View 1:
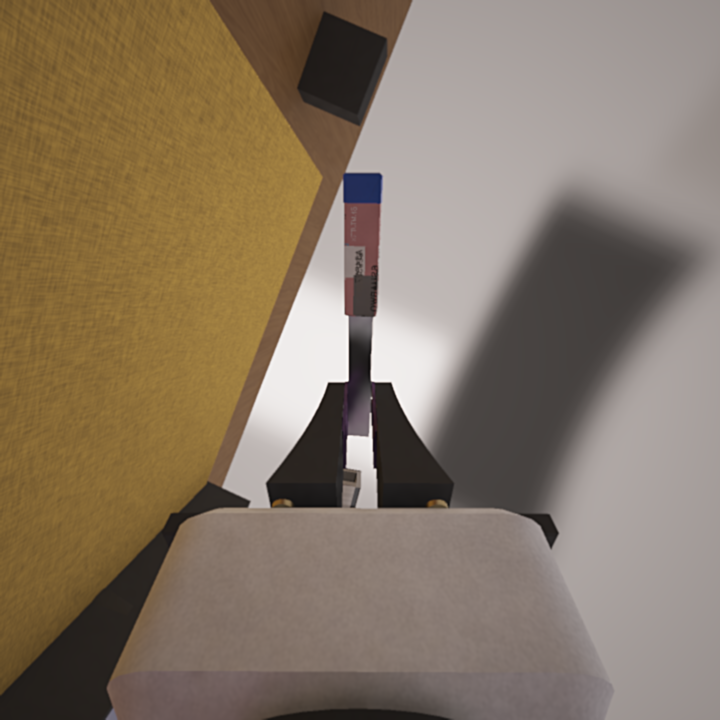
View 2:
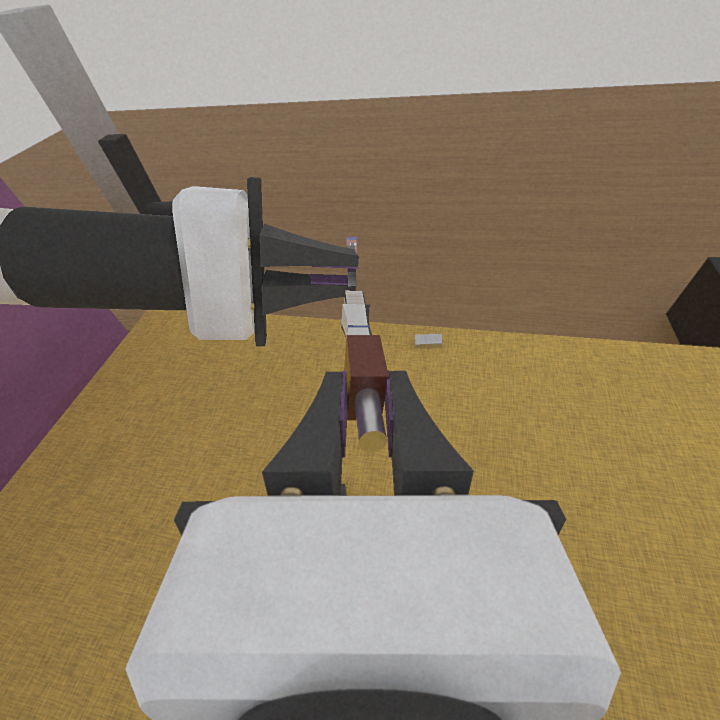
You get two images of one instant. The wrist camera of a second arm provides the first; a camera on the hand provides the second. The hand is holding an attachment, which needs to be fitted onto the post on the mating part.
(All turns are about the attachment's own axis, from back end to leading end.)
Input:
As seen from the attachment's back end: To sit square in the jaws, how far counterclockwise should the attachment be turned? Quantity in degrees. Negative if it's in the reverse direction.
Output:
5.6
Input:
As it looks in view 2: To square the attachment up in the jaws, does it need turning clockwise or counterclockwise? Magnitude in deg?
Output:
counterclockwise, 5.6 degrees
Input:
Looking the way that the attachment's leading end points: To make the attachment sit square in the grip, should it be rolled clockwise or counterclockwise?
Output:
counterclockwise
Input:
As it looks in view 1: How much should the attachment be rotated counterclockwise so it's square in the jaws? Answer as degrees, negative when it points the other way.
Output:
-5.6
